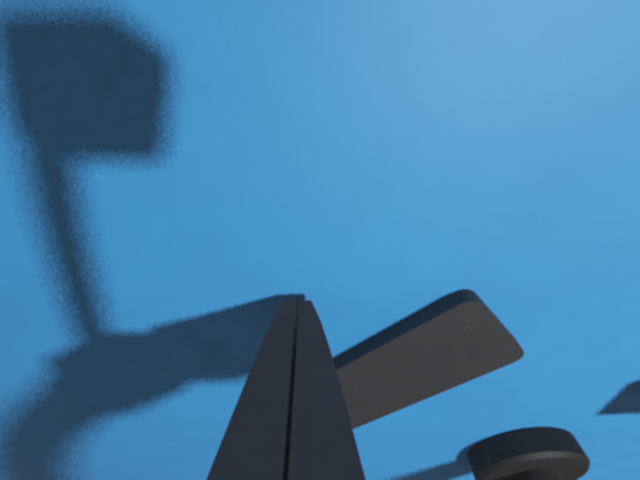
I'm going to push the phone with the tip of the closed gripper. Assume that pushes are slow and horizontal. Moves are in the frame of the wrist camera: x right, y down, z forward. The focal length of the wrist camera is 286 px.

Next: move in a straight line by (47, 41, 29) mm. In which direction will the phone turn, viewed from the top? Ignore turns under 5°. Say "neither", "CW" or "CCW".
neither

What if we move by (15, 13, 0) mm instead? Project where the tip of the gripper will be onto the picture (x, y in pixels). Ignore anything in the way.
(328, 334)
